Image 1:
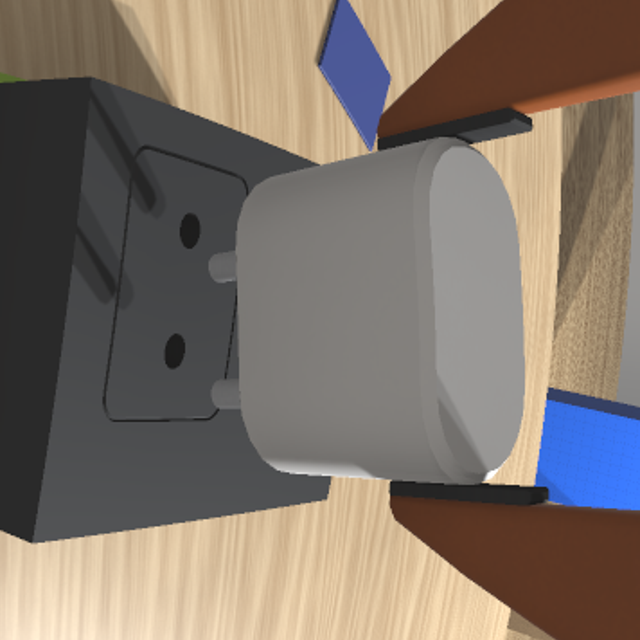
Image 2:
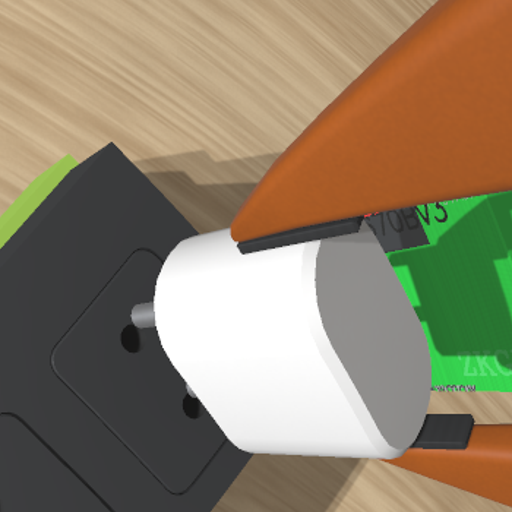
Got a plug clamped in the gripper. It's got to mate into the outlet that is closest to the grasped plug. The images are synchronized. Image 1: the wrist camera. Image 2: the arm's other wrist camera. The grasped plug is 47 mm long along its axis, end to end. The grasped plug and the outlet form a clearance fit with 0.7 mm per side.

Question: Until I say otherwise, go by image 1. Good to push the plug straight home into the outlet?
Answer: No. Swing the plug's tail end 11 degrees down in the image and 13 degrees away from the camera, pivoting on its tip. Shift the plug 5 mm up in the image. Then slide it straight in.
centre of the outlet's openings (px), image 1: (183,291)
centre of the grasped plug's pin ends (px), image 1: (218,330)
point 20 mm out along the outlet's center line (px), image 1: (291,307)
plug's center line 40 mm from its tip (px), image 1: (436,312)
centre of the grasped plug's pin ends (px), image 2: (166,352)
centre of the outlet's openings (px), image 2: (164,372)
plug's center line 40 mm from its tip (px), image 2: (343,337)
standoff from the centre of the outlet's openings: 8 mm
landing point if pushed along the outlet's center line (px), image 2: (147,353)
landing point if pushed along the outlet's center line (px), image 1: (178,323)

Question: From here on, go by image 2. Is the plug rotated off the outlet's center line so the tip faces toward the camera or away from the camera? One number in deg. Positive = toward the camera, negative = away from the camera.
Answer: 16

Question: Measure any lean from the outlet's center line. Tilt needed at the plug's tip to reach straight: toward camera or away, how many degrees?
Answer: Away, 16°
